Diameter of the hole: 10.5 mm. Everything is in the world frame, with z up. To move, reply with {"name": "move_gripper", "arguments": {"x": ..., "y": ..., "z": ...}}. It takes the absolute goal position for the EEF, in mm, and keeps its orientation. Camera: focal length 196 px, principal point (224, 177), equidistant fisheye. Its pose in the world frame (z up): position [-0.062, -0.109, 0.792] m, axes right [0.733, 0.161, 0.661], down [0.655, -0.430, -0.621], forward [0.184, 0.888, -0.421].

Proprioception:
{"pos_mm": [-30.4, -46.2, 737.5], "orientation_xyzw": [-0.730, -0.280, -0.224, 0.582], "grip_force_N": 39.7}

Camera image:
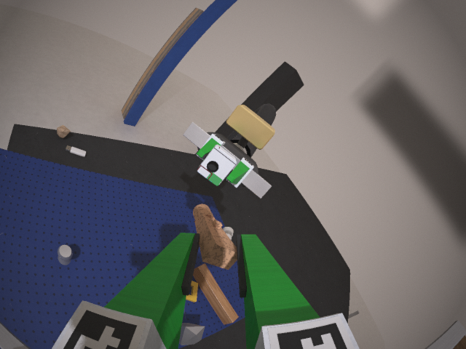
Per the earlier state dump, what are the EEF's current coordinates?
[-30.4, -46.2, 737.5]
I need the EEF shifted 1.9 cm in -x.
{"name": "move_gripper", "arguments": {"x": -49.4, "y": -46.2, "z": 737.5}}
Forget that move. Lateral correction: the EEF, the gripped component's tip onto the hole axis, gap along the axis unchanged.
{"name": "move_gripper", "arguments": {"x": -35.6, "y": -44.3, "z": 745.8}}
